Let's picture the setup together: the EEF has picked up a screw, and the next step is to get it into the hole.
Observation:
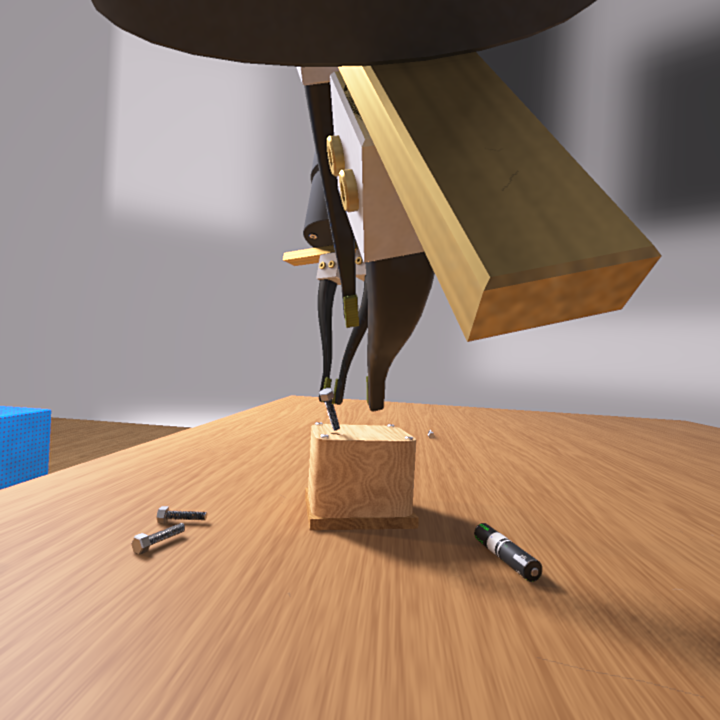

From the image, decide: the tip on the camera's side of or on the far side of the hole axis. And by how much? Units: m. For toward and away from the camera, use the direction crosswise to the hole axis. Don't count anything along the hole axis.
Hard to tell from this view: somewhere between 0.007 m to the camera's side and 0.008 m to the far side. I'd look again from closer, or from another side.
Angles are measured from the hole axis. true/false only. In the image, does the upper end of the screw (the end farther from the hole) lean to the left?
true
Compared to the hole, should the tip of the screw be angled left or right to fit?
Left.
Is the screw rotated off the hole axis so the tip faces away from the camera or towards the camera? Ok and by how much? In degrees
Can't tell exactly from this view: probably between 10 deg away and 39 deg away. A closer look or another angle would help.
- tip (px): [336, 428]
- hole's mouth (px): [337, 433]
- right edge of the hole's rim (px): [342, 433]
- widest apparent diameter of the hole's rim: 10 px
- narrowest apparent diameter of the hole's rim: 2 px
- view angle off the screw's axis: 62 deg
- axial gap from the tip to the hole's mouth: 0.003 m
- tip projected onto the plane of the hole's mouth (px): [336, 433]
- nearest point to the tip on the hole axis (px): [337, 428]
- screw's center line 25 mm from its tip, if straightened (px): [338, 388]
